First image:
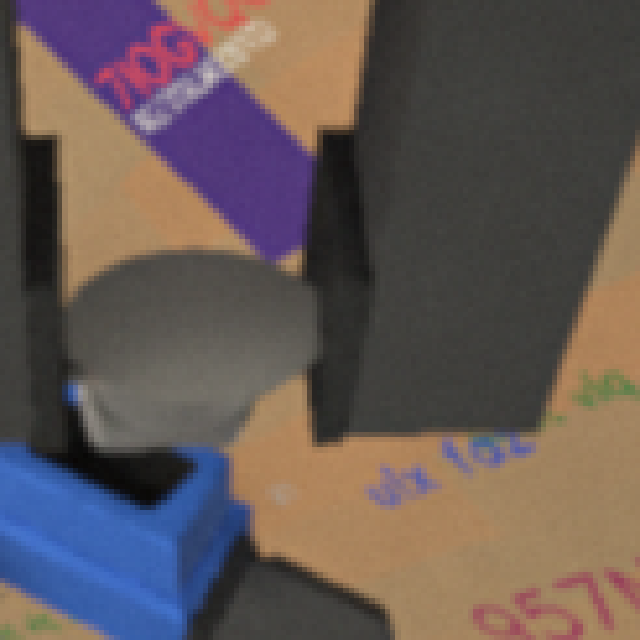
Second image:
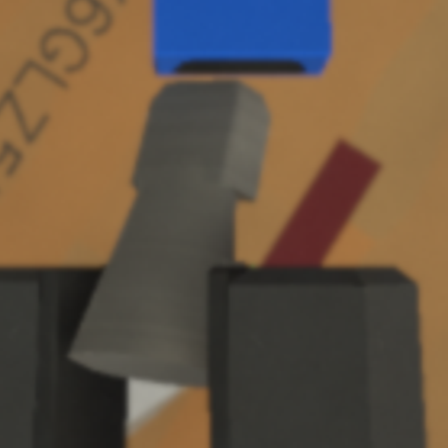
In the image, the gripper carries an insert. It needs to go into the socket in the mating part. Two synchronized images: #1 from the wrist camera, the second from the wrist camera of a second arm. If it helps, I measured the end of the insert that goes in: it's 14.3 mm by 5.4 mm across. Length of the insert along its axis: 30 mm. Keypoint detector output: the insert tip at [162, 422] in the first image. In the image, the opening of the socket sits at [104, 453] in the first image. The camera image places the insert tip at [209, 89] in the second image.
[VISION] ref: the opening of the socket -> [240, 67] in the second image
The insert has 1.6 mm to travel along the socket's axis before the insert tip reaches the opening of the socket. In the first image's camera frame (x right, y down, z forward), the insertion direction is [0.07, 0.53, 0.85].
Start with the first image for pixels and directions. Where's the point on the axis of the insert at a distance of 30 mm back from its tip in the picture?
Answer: [195, 326]
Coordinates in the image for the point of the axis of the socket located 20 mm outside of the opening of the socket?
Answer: [93, 328]
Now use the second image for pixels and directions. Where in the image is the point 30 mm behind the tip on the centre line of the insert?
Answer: [149, 366]
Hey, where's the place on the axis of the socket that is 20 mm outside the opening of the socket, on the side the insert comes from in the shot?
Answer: [243, 258]
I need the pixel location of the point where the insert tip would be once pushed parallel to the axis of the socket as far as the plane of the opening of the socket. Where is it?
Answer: [209, 75]
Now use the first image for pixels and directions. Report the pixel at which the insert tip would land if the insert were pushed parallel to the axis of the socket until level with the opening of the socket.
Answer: [162, 431]
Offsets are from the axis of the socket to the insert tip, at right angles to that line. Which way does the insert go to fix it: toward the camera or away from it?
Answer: Toward the camera, 1.8 mm.
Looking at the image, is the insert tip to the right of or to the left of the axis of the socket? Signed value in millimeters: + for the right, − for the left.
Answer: +4.9
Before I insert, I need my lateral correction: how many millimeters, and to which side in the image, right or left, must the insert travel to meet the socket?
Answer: 4.9 mm, left
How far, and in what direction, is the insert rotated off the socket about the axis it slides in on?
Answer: 31 degrees counterclockwise
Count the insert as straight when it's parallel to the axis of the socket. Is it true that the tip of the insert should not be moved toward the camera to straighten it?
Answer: No
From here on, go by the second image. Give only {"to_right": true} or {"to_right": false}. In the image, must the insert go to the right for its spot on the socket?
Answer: {"to_right": true}
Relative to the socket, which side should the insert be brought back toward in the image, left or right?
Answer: Right
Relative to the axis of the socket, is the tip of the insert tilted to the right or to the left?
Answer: right
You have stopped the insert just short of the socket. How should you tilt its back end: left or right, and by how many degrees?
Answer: Right, 12°
